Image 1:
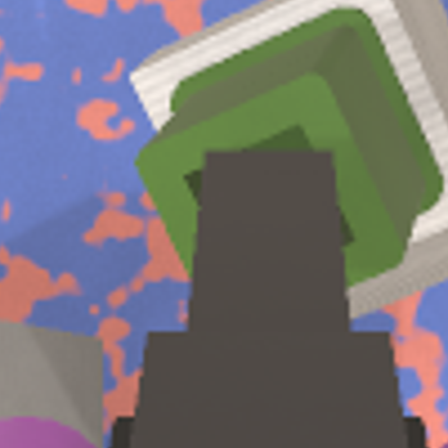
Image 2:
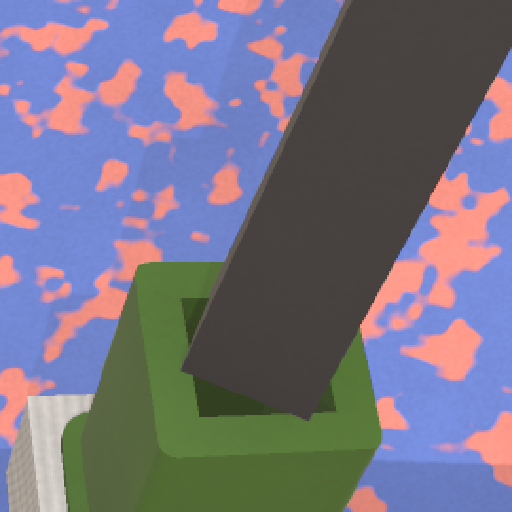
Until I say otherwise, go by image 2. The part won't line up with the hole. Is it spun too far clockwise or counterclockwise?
It's spun 26° too far clockwise.

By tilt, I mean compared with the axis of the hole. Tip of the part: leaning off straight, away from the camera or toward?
Toward

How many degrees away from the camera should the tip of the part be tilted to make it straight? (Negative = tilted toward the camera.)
8°

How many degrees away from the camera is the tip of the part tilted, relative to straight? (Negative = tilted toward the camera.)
-8°

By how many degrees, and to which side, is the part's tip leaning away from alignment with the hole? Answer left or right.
2 degrees, left

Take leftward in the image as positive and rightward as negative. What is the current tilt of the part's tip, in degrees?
2°

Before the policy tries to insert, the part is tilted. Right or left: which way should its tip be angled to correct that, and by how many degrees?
Right, 2 degrees
